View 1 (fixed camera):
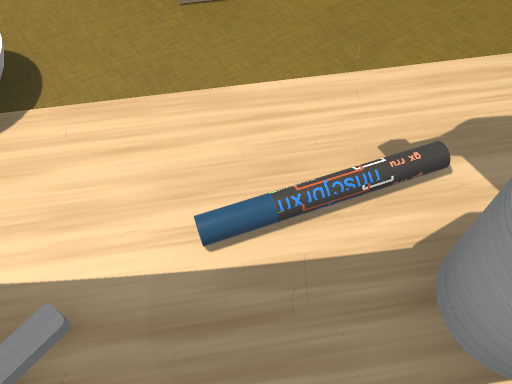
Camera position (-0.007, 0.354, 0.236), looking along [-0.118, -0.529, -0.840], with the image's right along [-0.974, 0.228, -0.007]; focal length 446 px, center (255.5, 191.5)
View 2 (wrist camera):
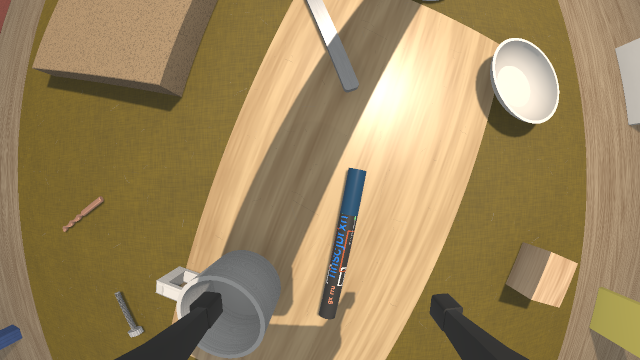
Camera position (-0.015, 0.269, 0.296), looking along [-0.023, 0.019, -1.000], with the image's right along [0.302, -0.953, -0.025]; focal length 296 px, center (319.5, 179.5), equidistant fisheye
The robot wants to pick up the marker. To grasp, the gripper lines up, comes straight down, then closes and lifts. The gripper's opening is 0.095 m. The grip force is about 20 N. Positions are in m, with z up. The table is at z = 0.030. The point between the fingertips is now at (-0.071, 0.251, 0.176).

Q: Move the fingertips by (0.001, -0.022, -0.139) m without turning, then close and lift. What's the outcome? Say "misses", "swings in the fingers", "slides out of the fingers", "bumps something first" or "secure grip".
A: secure grip

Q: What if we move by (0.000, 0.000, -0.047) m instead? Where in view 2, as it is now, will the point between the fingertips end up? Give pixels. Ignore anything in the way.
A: (326, 274)

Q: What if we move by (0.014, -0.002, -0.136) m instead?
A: (333, 227)

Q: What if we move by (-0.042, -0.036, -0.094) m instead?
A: (353, 314)

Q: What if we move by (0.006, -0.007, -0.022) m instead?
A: (342, 284)
